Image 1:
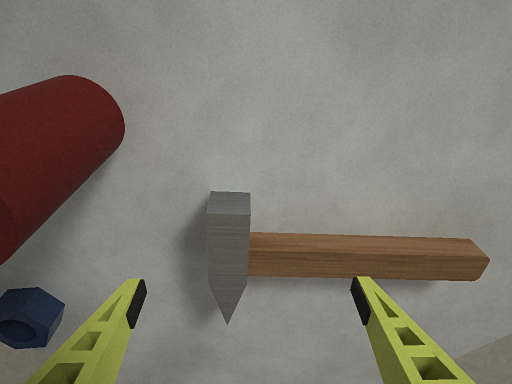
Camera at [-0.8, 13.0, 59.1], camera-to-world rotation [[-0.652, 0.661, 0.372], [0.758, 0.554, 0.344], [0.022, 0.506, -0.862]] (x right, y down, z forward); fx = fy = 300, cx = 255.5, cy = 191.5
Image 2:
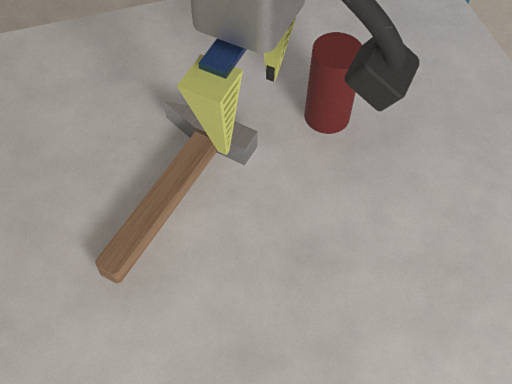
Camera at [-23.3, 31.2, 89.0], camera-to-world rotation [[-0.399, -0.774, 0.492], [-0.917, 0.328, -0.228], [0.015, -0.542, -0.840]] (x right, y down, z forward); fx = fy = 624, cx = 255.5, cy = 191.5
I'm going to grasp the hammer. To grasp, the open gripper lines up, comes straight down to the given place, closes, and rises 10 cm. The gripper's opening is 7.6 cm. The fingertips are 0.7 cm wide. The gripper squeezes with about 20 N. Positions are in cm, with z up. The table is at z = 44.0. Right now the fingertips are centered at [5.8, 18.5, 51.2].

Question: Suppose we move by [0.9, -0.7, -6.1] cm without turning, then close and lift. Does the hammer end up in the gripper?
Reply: Yes

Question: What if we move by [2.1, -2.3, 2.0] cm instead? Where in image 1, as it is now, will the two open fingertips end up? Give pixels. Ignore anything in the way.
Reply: [28, 339] and [271, 335]

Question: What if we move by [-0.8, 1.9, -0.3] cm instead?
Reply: [201, 290] and [395, 288]
